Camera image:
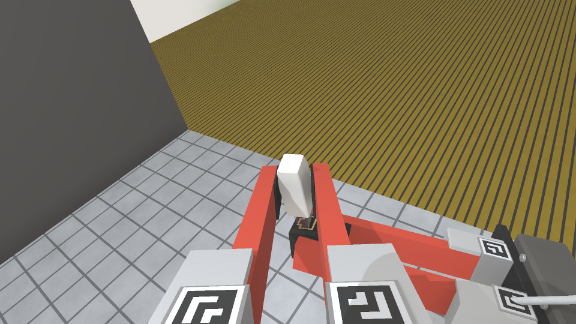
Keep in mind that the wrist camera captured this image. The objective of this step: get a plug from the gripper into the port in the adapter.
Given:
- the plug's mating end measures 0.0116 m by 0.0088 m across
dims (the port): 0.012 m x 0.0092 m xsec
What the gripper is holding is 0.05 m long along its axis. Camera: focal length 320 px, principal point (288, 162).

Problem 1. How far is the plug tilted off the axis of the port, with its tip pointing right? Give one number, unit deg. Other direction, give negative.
+5

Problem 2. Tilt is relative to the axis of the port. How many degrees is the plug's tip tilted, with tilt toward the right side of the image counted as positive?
5°

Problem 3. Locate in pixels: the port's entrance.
(308, 222)

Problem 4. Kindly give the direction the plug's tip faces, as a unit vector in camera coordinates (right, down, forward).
[0.19, 0.72, 0.67]

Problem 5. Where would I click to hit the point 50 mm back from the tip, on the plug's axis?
(290, 163)

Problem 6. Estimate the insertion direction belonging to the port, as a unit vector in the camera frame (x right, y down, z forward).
[0.10, 0.91, 0.41]

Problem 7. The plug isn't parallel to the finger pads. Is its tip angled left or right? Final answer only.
right

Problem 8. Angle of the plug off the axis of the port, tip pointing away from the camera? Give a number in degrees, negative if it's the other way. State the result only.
+18

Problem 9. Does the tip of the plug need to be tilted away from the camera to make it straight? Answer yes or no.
no

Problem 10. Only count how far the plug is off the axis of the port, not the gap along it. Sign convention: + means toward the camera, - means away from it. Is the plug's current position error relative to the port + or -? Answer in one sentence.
The error is +.

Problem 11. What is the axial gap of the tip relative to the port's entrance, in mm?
4 mm

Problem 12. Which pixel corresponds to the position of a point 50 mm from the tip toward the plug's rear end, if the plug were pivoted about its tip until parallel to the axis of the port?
(298, 146)
